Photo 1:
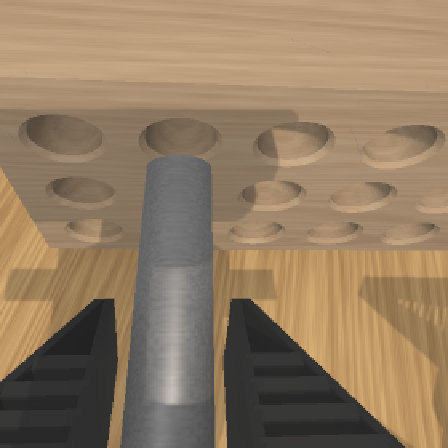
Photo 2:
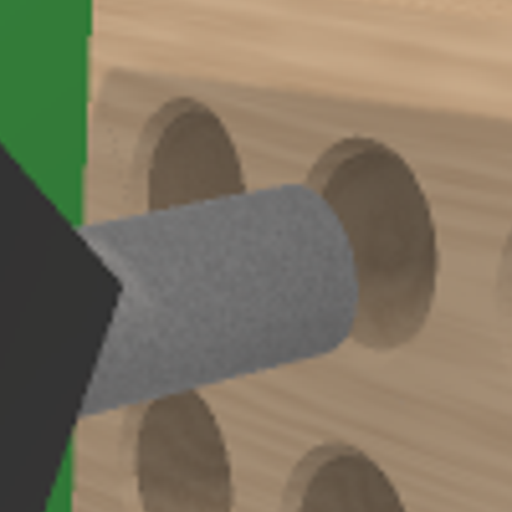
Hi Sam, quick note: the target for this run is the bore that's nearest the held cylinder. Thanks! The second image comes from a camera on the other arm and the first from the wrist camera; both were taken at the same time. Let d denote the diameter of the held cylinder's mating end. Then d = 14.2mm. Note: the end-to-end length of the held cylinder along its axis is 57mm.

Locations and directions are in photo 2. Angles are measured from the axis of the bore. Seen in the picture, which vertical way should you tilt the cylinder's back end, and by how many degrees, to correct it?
Up, 7°
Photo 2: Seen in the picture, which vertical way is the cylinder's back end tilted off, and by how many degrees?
Down, 7°
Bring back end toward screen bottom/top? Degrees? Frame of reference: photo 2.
Toward screen top, 7°
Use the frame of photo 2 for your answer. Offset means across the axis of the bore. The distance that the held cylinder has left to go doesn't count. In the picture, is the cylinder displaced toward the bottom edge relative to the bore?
Yes
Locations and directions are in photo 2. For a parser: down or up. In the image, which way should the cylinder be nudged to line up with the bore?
up
